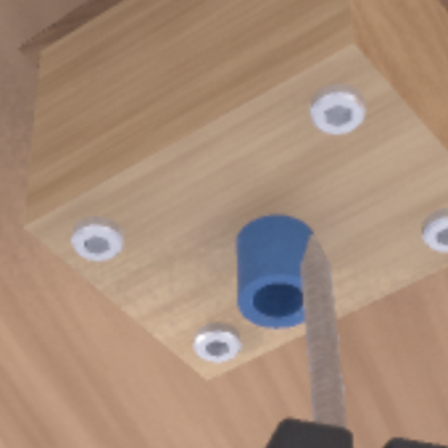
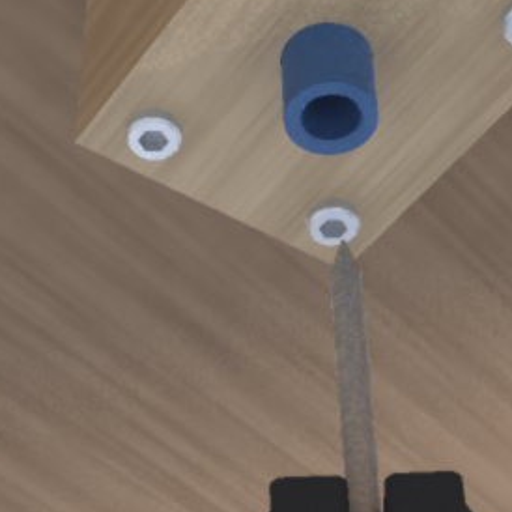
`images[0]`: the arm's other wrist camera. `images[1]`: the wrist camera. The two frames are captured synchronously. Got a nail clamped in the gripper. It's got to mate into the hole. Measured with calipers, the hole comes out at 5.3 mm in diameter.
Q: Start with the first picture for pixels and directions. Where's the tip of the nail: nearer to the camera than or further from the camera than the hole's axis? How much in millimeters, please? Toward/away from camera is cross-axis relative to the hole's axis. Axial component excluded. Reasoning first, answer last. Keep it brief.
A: The first picture: tip at (312, 235), hole at (278, 302)
The second picture: tip at (342, 240), hole at (331, 119)
Let g be the gap along the axis, d the offset away from the first picture's camera, and s the offset to the right in the first picture
s ≈ 3.8 mm
In the first picture it looks -6.2 mm out along the axis: 0.75 g + 0.66 d - 0.01 s = -6.2
In the second picture it looks 11.2 mm out along the axis: 0.65 g - 0.72 d + 0.24 s = 11.2
Solving: g = 2.4 mm, d = -12.1 mm
So: nearer, 12.1 mm
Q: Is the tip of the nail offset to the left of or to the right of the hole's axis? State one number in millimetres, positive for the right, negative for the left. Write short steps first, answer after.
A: Tip at (312, 235), hole at (278, 302)
Gap along the axis ≈ 2.5 mm
Pushed straight in, it lands at (311, 217)
Its miss has a component of 37.8 px to the right
Scale that way ≈ 10.04 px/mm
Offset = 37.8 / 10.04 = 3.8 mm
So: 3.8
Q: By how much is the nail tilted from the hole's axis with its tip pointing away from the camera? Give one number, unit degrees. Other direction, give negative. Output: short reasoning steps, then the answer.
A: If it were straight, the nail would be seen about 46° from end-on
It's seen about 44° from end-on
Its rear end leans 46 - 44 = 2° nearer to the camera, so its tip points further from the camera
So: 2
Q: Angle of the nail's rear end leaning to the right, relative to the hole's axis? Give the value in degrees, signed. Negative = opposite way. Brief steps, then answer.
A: Tip at (312, 235)
20 mm back along its center line: (327, 394)
If it were straight, that would be at (324, 400)
The difference has a component of 3.2 px to the right
At about 11.5 px/mm, that's 3.2 / 11.5 = 0.3 mm
Its rear end leans asin(0.3 / 20) = 1° that way, so its tip points to the left
So: 1
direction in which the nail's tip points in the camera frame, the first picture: [-0.04, -0.70, 0.72]
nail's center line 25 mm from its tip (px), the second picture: (360, 462)
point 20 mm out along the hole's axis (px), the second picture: (343, 283)
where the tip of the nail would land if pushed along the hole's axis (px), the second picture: (341, 221)
